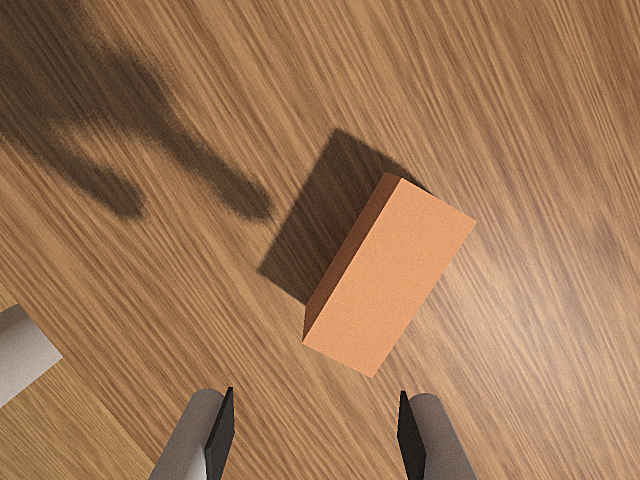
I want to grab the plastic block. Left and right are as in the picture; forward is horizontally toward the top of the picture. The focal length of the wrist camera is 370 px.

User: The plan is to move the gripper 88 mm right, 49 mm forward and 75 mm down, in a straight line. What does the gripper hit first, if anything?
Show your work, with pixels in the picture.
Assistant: Path of the gripper's tip: (316, 411) to (496, 221)
Height above the table: 99 mm to 24 mm
After 94 mm, a finger hits the plastic block at (399, 272).
Answer: The plastic block
